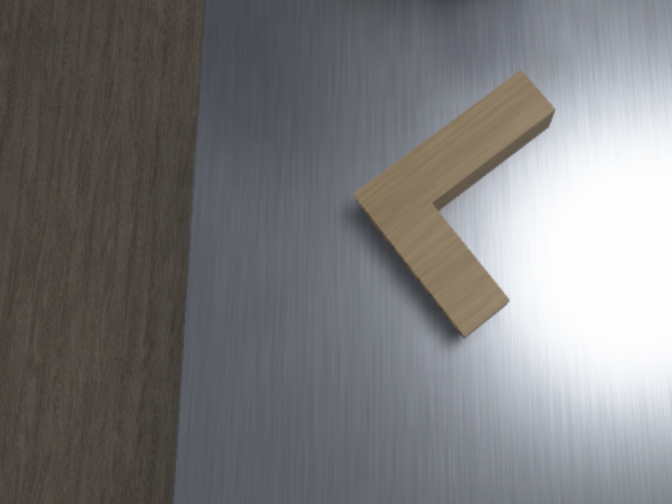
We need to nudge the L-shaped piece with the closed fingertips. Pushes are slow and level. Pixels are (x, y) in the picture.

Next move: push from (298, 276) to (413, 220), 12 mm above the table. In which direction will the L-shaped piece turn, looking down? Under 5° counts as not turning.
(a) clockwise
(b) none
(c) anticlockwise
b
